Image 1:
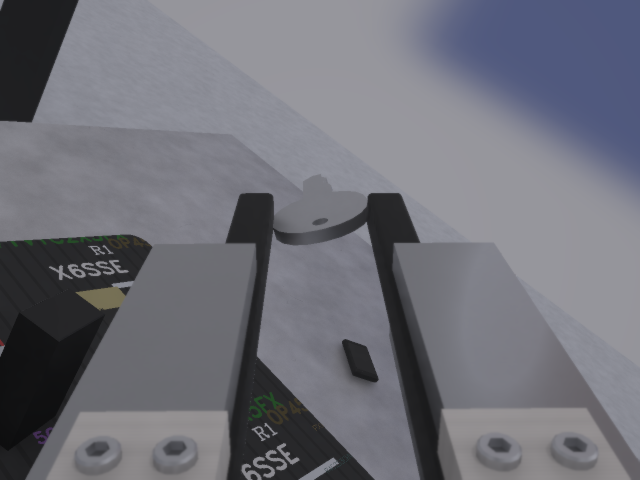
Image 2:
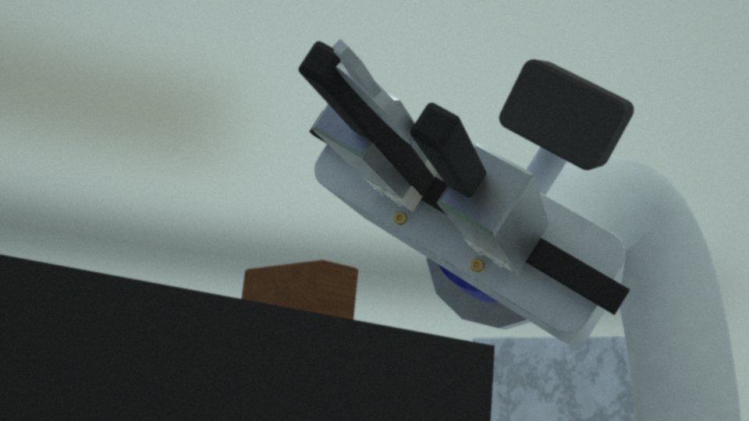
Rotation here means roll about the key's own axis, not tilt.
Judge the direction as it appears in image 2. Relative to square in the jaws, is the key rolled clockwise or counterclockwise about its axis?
clockwise
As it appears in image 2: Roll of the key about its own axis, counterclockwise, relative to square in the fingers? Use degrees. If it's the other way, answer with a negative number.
-13.5
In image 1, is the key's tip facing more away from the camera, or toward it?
away
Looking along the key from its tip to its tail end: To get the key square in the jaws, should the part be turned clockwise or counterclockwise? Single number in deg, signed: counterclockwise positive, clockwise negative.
13.5
